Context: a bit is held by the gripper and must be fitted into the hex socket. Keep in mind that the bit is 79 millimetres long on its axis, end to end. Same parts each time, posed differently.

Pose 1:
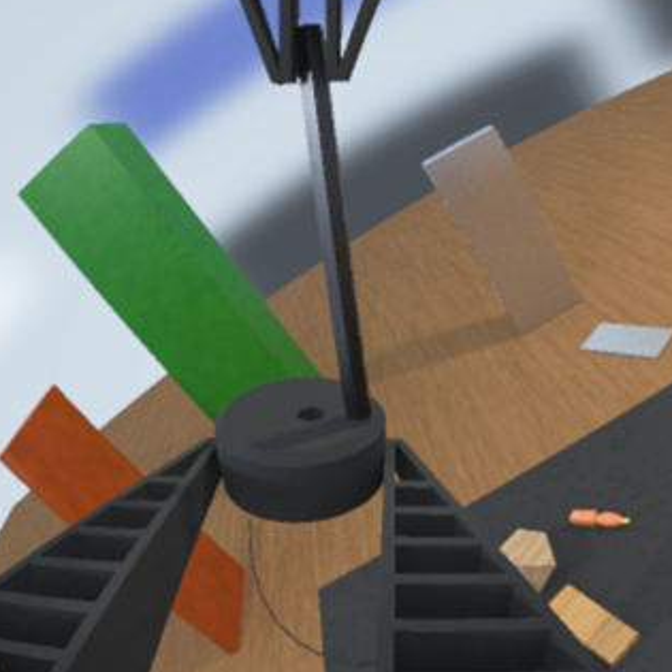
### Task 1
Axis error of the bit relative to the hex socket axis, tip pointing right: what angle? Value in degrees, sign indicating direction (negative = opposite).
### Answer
6
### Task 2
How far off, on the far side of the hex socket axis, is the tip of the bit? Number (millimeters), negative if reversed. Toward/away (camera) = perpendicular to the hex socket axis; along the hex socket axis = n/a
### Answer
-2.8
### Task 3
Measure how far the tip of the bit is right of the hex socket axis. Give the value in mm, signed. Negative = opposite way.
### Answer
10.2
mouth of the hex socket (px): (311,414)

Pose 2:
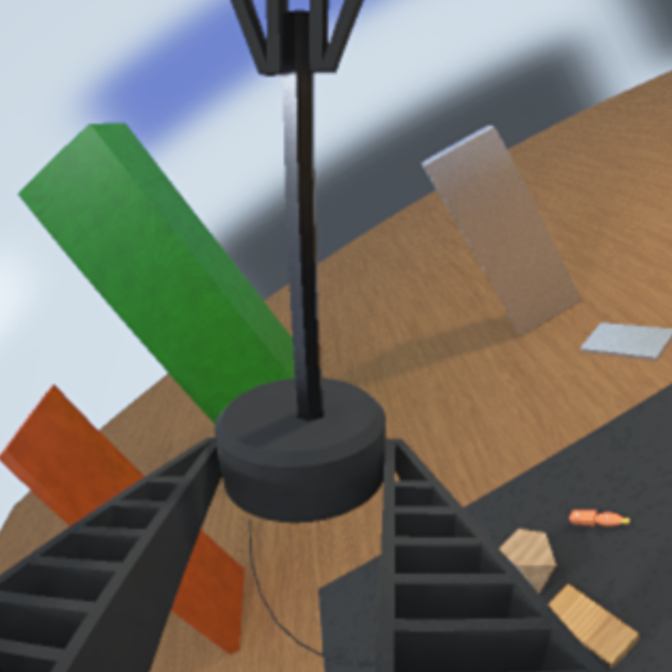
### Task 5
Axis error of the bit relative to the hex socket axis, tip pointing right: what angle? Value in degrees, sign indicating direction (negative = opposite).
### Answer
0
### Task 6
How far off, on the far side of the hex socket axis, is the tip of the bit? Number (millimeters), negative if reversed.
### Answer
0.0
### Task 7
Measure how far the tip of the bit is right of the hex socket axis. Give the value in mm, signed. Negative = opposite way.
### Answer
0.0
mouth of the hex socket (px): (311,414)

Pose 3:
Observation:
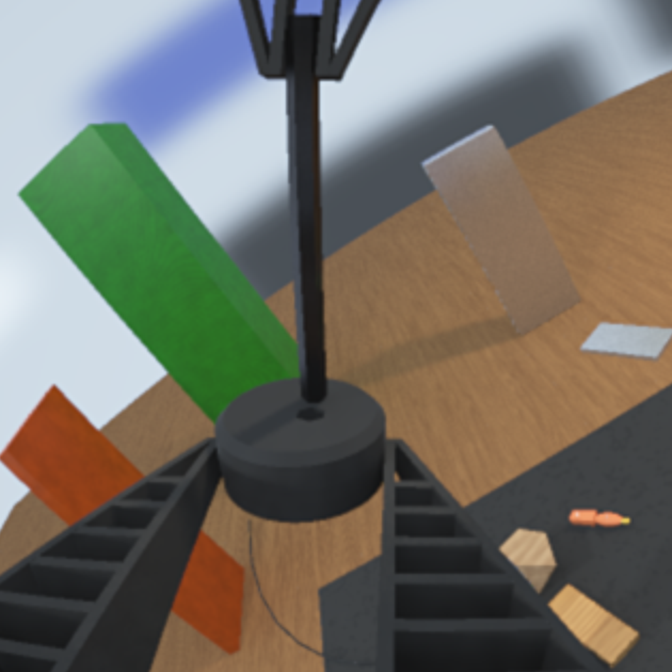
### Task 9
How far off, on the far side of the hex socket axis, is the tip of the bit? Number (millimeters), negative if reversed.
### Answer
6.8
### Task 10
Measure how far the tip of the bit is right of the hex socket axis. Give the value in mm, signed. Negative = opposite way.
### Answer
1.0
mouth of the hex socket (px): (311,414)

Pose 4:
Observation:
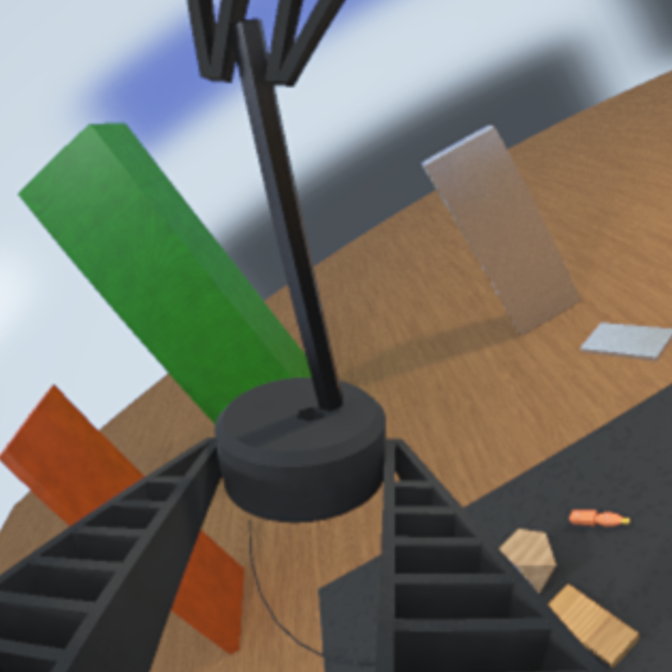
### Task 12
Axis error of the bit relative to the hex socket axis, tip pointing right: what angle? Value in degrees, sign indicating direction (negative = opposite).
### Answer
10
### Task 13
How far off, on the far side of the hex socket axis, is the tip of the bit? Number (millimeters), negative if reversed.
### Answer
2.3
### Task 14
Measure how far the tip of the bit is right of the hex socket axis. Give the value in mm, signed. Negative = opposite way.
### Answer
4.6
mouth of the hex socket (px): (311,414)

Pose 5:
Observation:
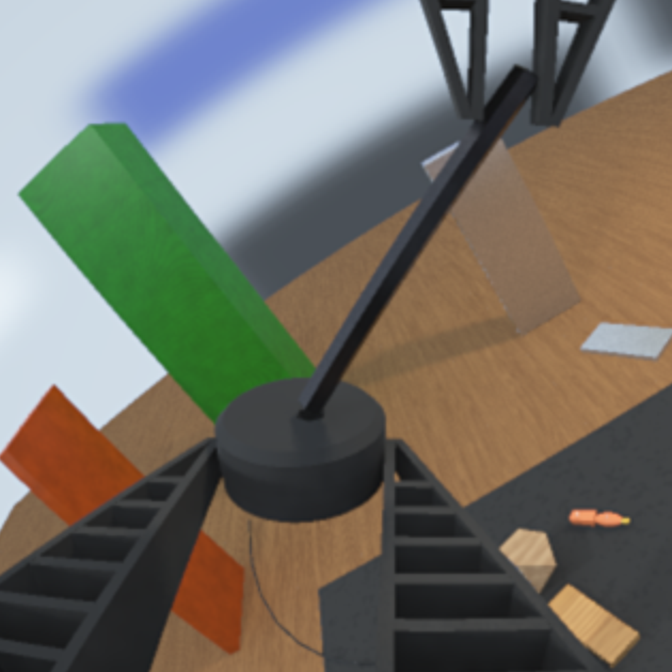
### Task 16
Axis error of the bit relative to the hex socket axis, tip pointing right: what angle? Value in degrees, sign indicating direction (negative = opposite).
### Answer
-31
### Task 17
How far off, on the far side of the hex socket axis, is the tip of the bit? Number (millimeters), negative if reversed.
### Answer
-0.1
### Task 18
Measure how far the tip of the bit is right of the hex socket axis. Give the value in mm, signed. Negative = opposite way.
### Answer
-0.2
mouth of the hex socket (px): (311,414)
